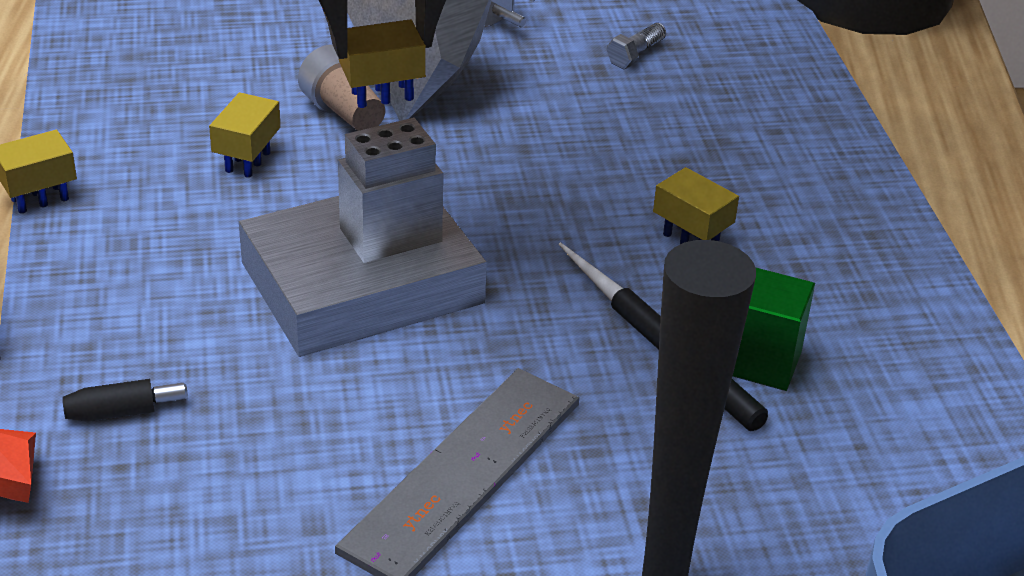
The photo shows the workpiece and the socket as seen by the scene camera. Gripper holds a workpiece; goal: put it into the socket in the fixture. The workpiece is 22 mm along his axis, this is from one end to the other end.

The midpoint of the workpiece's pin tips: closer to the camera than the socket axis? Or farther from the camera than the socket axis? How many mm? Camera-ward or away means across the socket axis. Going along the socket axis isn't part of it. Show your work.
Bottom at x=382, y=95, socket at x=390, y=139
Gap along the axis ≈ 11.9 mm
Pushed straight in, it lands at x=383, y=125
Its miss has a component of 13.5 px farther from the camera
Scale that way ≈ 1.67 px/mm
Offset = 13.5 / 1.67 = 8.1 mm
Answer: 8.1 mm farther
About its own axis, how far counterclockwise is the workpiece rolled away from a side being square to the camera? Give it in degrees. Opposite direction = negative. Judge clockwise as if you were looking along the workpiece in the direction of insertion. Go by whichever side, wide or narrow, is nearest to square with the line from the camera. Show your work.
Across its bottom, its midline runs from x=355, y=99 to x=409, y=91
Square to the camera, that would run from x=355, y=95 to x=410, y=94
So it's rolled about 13° counterclockwise
Answer: 13
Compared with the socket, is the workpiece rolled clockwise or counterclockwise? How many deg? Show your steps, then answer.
Across its bottom, its midline runs from x=355, y=99 to x=409, y=91
Matched to the socket, that would run from x=357, y=101 to x=407, y=89
So it's rolled about 9° clockwise
Answer: 9° clockwise
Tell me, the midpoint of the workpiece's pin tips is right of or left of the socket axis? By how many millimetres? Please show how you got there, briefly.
Bottom at x=382, y=95, socket at x=390, y=139
Gap along the axis ≈ 11.9 mm
Pushed straight in, it lands at x=383, y=125
Its miss has a component of 7.0 px left
Scale that way ≈ 3.0 px/mm
Offset = 7.0 / 3.0 = 2.3 mm
Answer: 2.3 mm left
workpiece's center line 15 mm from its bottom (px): x=381, y=56
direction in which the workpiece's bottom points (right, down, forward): [-0.03, 0.77, 0.63]
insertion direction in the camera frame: [-0.04, 0.78, 0.63]
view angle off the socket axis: 56°
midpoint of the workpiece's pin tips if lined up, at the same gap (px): x=389, y=108
